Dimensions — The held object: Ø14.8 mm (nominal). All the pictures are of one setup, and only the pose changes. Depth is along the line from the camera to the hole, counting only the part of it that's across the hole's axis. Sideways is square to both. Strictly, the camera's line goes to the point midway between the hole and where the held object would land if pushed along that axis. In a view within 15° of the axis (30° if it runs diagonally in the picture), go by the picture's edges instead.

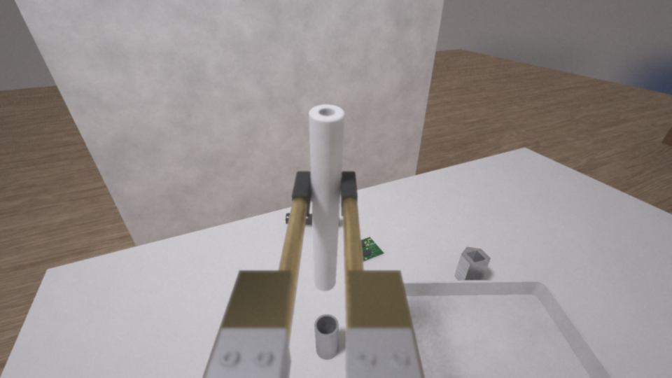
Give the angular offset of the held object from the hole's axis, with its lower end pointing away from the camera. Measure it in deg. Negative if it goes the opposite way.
7
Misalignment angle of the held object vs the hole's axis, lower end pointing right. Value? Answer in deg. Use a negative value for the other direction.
-1
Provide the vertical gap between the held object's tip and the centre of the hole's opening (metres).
0.0541

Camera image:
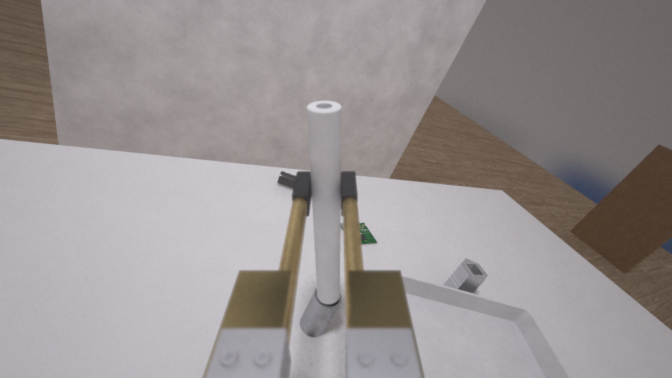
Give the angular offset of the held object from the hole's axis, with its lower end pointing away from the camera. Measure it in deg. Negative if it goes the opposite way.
9
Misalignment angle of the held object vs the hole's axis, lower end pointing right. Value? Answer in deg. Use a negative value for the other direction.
19
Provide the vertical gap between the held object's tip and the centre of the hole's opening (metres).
0.0033

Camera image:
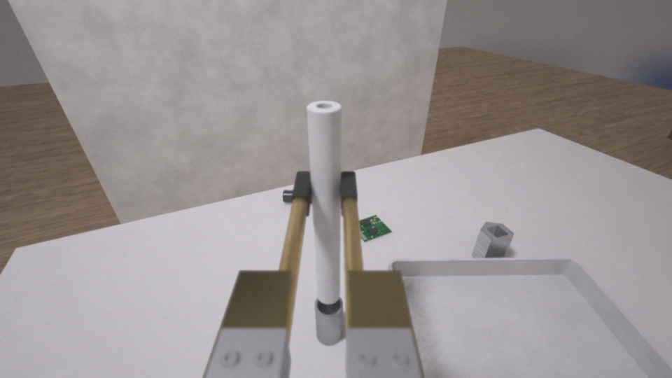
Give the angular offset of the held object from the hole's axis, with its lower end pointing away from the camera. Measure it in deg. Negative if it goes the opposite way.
0
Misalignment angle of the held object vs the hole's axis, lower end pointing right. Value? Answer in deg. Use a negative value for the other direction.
0
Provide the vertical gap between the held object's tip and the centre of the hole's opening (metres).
0.0102

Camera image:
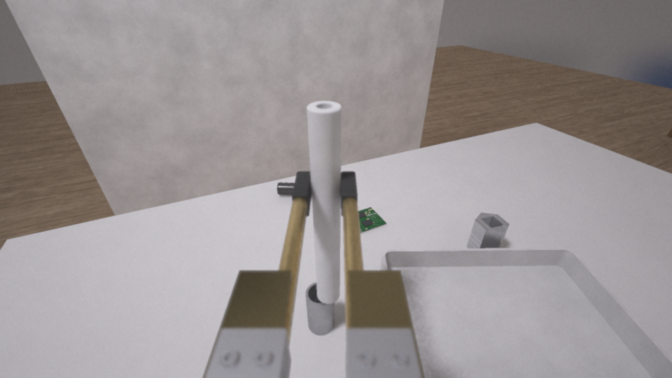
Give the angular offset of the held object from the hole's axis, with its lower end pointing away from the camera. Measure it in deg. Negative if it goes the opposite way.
0
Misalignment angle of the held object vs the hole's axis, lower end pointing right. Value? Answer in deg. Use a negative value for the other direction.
0
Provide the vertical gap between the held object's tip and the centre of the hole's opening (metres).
0.0017

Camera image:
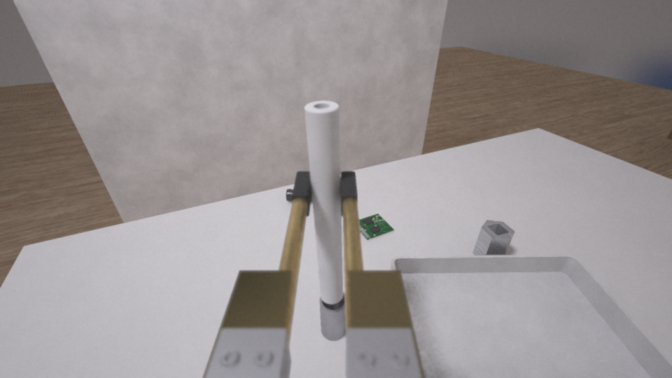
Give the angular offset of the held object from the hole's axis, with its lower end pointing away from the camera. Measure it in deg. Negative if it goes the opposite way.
0
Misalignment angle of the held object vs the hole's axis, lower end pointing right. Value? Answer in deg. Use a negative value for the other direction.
1
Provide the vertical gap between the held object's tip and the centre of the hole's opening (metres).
0.0117

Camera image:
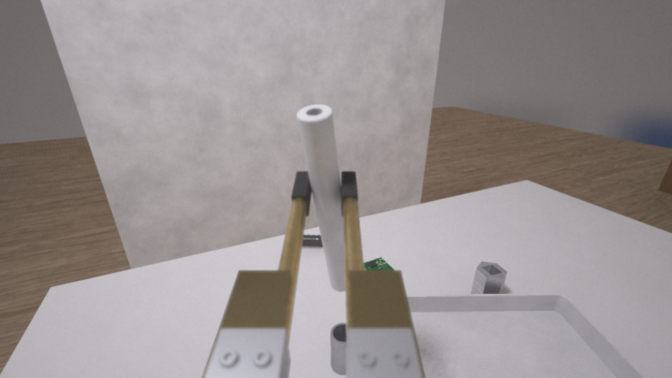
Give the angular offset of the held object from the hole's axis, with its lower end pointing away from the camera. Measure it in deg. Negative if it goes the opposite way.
17
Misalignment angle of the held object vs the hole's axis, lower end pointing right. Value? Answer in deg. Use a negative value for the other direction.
5
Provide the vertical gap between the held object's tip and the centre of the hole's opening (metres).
0.0489

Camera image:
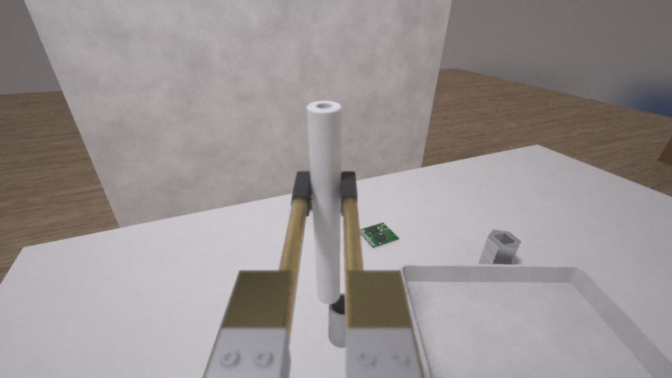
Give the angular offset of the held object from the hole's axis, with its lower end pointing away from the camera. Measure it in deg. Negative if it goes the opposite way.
3
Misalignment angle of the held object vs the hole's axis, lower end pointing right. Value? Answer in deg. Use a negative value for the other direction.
1
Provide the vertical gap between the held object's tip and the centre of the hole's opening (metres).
0.0117

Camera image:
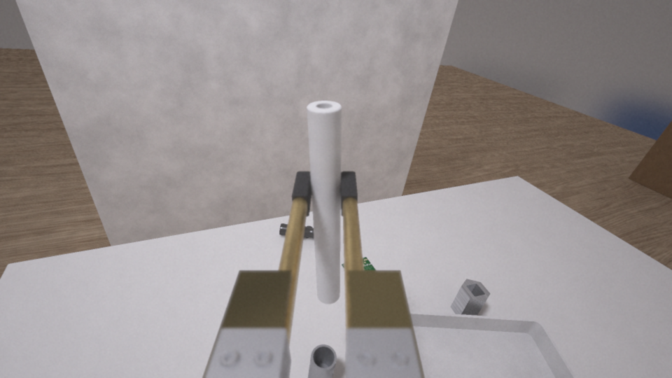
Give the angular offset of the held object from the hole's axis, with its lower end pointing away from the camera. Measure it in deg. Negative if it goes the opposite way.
1
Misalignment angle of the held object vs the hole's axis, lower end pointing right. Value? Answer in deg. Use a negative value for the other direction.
7
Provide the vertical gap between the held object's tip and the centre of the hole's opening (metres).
0.0593
